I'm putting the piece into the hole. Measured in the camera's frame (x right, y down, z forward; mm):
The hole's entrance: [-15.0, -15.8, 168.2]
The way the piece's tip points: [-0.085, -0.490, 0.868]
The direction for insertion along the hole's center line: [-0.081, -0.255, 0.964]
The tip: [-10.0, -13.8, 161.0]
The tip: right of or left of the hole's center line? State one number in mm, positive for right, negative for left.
4.4
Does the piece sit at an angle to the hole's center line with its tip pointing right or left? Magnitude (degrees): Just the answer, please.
0°
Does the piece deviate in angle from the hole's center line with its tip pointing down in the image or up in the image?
Up
